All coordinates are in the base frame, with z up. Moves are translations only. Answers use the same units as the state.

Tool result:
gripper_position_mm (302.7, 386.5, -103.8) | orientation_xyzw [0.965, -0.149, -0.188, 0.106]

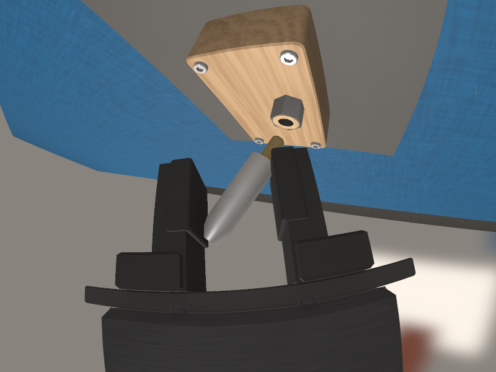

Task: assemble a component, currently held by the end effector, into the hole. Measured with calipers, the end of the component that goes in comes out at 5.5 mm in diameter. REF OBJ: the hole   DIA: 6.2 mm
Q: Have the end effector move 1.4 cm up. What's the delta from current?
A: (0.0, 0.0, 14.0)

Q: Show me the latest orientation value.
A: [0.965, -0.149, -0.188, 0.106]
